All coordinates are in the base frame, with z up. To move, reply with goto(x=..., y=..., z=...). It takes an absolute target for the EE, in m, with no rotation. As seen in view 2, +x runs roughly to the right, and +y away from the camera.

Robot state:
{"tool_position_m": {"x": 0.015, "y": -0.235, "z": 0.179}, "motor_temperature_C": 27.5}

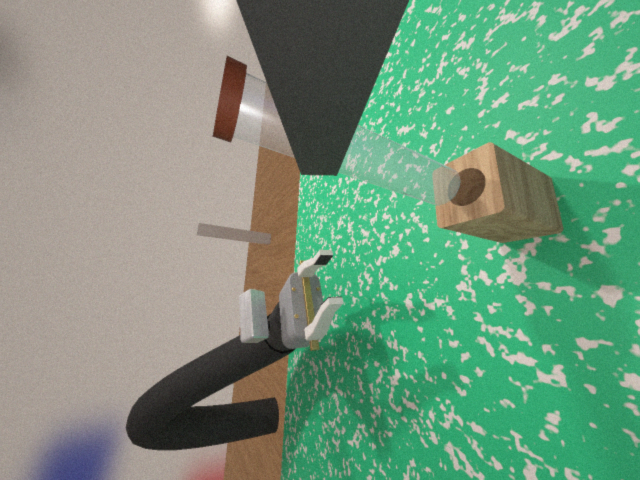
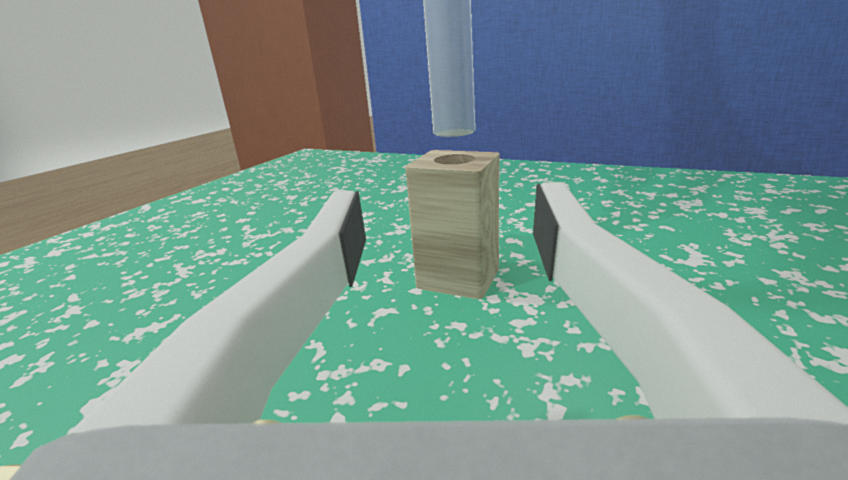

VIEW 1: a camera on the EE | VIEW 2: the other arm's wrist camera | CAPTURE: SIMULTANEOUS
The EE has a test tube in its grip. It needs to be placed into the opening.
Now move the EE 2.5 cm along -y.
goto(x=0.015, y=-0.260, z=0.179)
